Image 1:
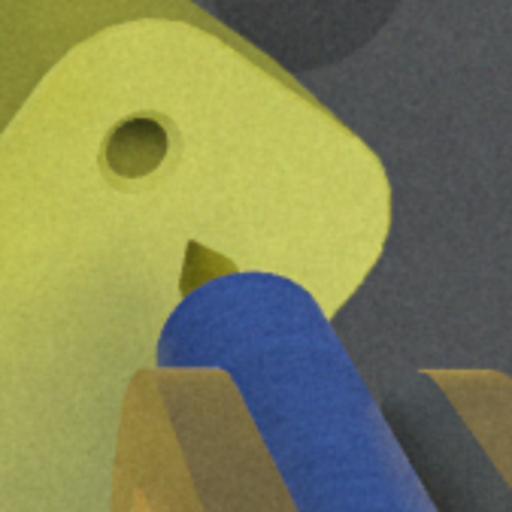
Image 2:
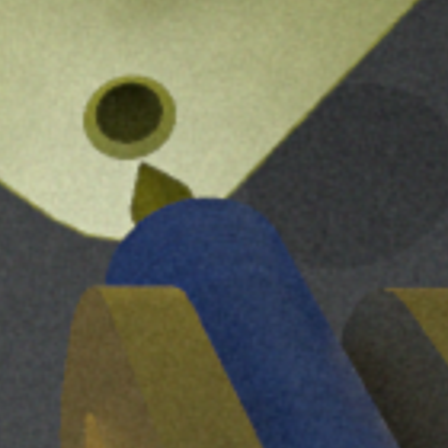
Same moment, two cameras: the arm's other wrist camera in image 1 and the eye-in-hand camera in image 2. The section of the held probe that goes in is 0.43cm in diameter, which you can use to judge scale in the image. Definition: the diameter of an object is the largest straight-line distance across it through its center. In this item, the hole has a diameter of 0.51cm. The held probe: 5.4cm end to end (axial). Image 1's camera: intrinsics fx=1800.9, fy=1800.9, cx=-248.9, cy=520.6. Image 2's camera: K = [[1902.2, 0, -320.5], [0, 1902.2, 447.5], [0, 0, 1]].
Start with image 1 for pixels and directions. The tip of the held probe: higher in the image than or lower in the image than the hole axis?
lower

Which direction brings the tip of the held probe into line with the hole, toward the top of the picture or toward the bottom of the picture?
up

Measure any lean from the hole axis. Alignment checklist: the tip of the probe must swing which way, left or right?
left

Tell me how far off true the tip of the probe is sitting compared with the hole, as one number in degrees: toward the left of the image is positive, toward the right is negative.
-7°
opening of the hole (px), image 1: (140, 152)
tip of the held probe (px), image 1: (191, 243)
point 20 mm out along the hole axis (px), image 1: (224, 258)
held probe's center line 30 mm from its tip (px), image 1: (289, 451)
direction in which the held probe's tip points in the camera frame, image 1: [0.01, -0.55, 0.84]
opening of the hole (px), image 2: (129, 118)
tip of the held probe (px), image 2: (143, 165)
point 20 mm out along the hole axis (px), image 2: (148, 236)
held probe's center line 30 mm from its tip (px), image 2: (245, 387)
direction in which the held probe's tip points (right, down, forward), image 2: [0.01, -0.55, 0.84]
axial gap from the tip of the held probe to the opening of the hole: 13 mm
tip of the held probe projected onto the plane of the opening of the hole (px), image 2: (130, 93)
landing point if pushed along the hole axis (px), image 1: (139, 176)

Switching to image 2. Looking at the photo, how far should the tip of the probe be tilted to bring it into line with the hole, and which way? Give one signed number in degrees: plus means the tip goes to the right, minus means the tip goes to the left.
7°
